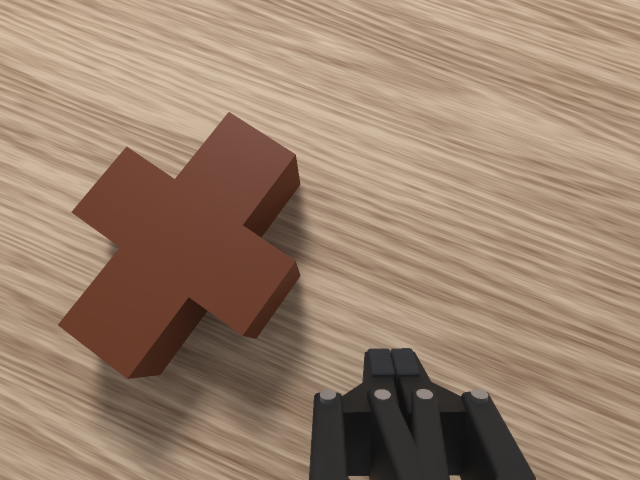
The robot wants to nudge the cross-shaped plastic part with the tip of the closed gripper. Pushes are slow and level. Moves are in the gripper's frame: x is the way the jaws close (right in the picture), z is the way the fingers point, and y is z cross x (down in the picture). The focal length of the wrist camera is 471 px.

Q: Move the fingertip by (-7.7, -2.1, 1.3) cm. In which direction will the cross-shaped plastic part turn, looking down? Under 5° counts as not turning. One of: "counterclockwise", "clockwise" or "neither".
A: clockwise

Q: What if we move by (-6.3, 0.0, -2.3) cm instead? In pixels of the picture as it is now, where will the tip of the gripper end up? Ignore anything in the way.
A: (187, 425)
